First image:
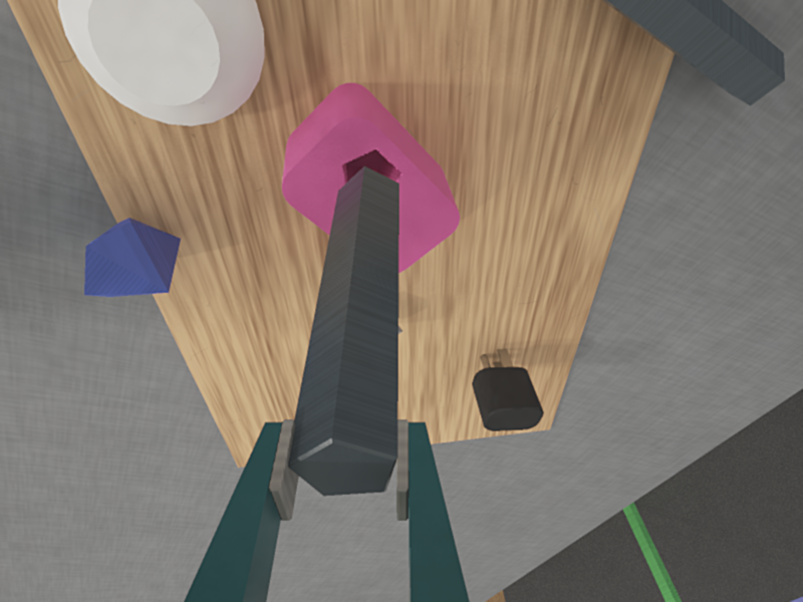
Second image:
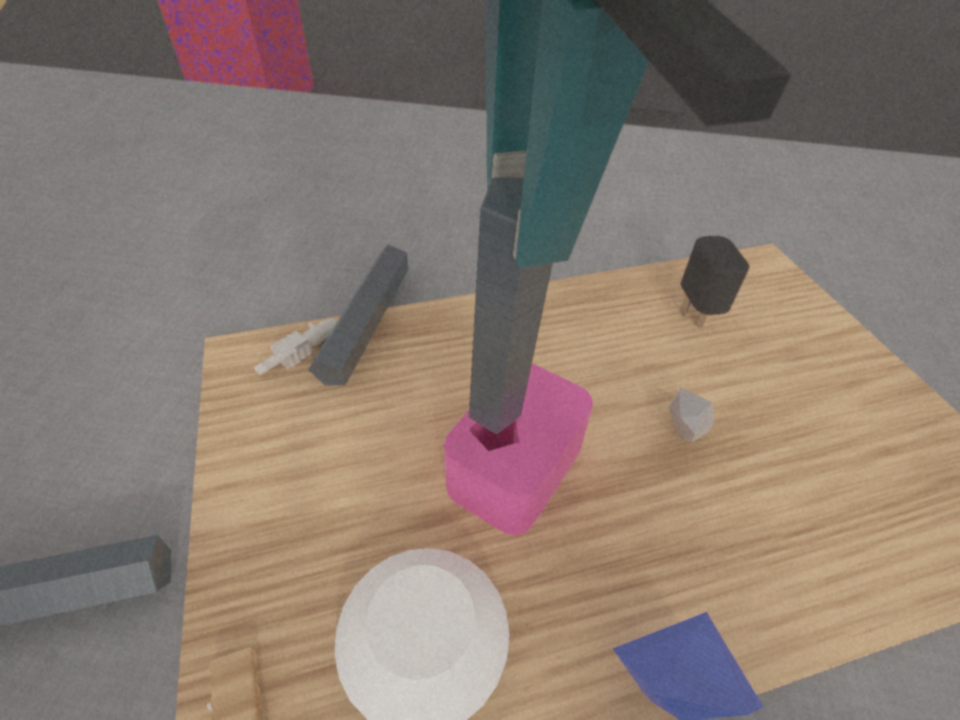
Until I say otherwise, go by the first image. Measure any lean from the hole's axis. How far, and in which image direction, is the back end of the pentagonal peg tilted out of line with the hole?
6.9° to the left

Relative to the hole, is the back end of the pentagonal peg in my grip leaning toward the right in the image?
No

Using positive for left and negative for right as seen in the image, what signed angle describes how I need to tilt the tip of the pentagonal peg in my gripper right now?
6.9°

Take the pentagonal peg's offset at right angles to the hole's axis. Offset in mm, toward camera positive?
1.8 mm

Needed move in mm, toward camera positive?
-1.8 mm

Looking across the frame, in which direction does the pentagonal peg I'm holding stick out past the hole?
To the left.

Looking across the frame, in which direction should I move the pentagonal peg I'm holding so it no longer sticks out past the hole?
To the right.

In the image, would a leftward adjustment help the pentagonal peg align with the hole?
No

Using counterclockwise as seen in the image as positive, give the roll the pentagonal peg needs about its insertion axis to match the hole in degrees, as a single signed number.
-19.8
